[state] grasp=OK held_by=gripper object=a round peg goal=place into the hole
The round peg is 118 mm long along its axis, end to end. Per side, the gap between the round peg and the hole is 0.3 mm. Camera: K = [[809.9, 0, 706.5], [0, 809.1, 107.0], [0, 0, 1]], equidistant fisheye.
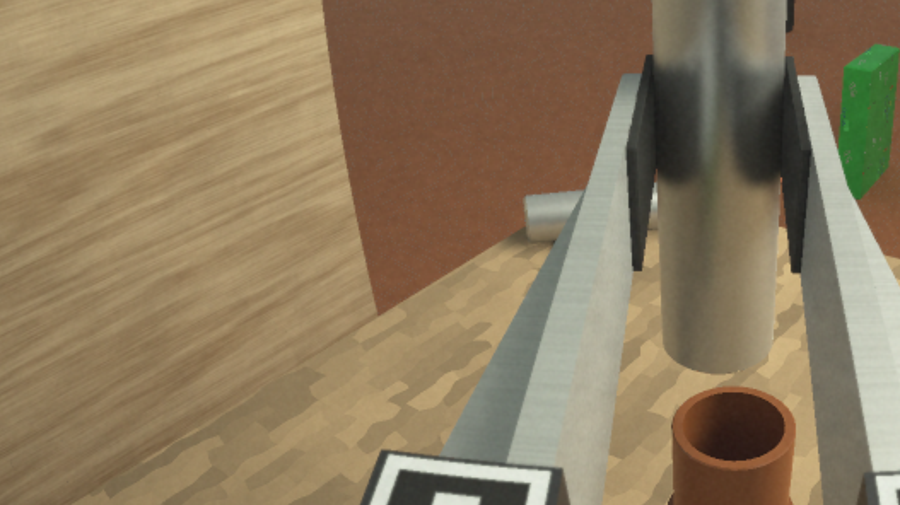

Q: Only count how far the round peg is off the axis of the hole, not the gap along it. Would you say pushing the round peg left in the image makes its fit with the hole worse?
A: Yes

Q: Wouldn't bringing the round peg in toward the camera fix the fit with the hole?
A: No

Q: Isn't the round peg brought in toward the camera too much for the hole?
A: Yes
